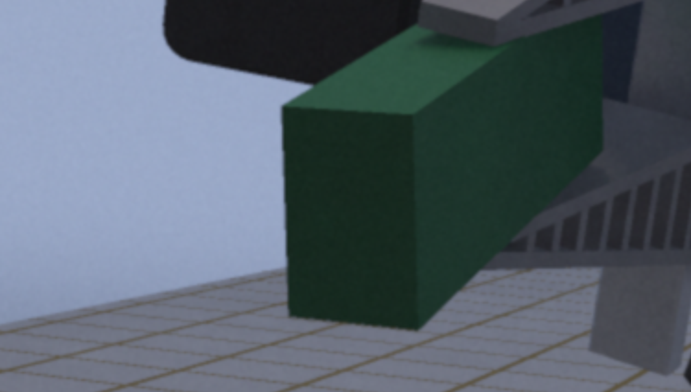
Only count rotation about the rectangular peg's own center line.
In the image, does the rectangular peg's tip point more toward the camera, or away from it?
Toward
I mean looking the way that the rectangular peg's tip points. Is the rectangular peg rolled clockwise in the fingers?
Yes
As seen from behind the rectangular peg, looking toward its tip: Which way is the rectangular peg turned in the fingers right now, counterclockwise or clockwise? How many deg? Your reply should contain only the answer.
Clockwise, 9°
